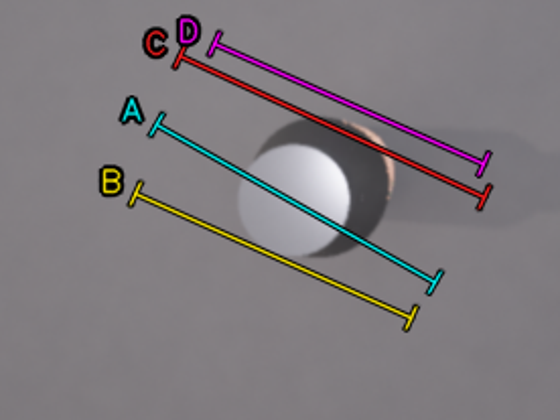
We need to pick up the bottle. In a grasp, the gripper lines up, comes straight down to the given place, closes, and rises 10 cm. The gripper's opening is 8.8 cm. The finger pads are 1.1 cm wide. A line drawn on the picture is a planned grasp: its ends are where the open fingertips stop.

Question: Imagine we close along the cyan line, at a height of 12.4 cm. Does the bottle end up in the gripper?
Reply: Yes.
